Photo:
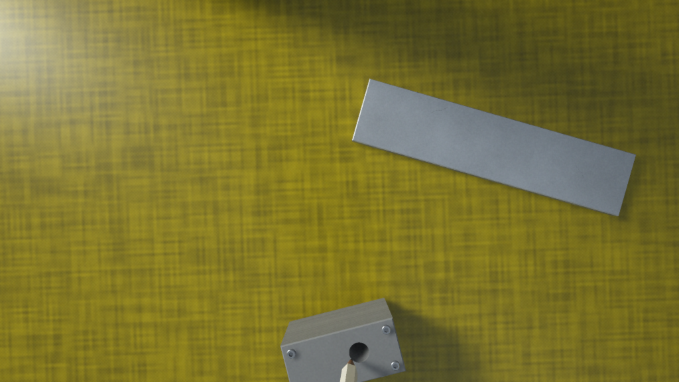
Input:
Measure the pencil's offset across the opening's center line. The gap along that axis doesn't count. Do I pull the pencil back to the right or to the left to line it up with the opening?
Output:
right
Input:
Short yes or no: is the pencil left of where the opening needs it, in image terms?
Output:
Yes
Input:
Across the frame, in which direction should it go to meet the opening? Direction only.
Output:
right
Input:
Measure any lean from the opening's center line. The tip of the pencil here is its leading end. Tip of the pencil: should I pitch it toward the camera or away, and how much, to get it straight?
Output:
Toward, 3°
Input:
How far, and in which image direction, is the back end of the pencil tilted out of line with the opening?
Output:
5° to the left
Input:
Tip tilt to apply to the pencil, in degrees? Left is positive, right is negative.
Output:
+5°
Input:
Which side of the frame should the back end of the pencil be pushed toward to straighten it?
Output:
Right
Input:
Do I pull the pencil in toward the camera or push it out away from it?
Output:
Pull it in toward the camera, 2.3 mm.
